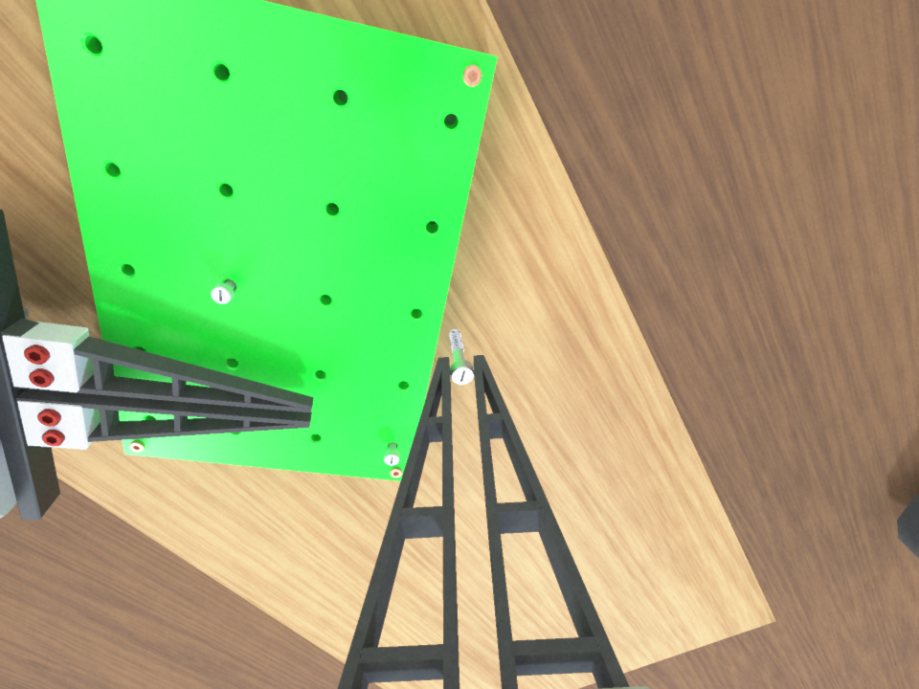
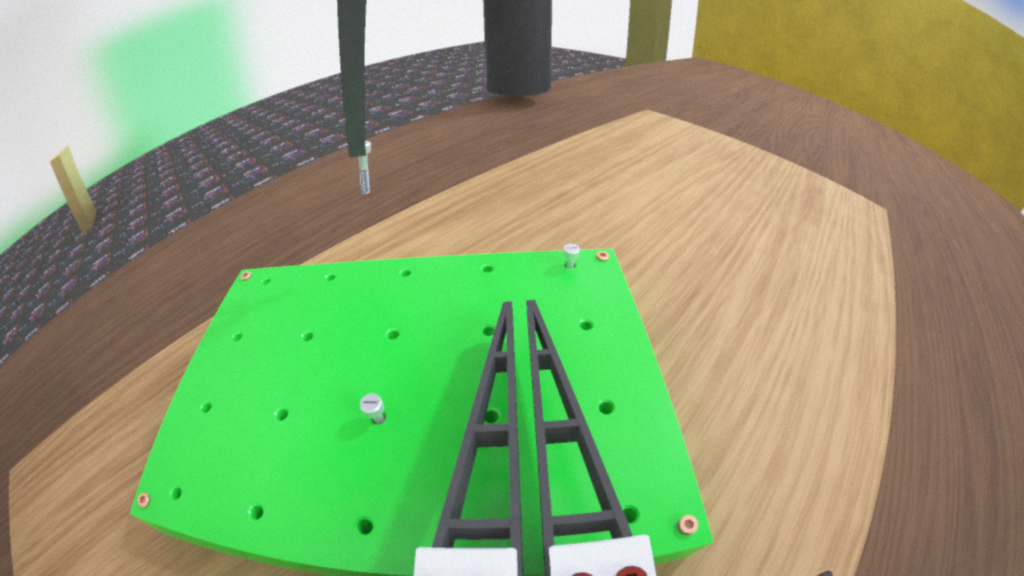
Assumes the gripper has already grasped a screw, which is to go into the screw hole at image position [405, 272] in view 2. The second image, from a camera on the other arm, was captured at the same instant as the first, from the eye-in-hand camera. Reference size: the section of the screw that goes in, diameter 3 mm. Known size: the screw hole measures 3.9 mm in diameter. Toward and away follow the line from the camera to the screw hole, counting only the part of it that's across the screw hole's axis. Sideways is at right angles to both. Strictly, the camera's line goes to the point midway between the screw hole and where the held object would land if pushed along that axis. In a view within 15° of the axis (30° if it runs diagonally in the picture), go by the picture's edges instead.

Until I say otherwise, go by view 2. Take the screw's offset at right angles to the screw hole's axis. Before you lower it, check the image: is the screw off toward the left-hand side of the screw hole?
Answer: Yes
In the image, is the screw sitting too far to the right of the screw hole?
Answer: No
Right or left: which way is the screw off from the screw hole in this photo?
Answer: It's off to the left.
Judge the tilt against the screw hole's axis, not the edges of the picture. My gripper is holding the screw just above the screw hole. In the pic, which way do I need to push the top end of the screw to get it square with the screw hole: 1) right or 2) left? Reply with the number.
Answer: 2
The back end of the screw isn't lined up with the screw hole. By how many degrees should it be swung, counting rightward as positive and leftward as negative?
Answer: -7°
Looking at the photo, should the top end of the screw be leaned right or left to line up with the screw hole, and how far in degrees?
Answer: Left, 7°
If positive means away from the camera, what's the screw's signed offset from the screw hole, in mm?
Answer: +12 mm
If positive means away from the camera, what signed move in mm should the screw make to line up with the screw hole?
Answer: -12 mm
